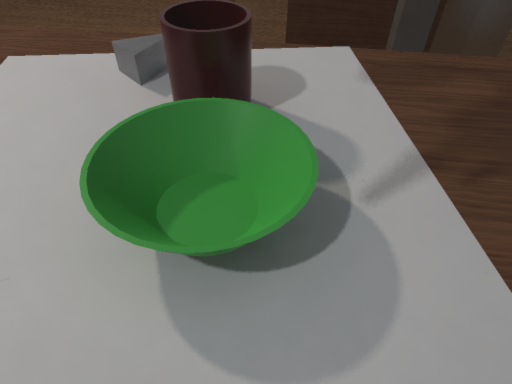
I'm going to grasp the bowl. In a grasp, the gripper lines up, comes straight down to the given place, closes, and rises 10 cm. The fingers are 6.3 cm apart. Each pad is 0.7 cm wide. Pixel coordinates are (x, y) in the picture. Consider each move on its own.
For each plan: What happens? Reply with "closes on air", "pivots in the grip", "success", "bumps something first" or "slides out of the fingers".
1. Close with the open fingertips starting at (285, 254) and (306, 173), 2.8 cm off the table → bumps something first
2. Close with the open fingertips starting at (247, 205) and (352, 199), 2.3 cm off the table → pivots in the grip
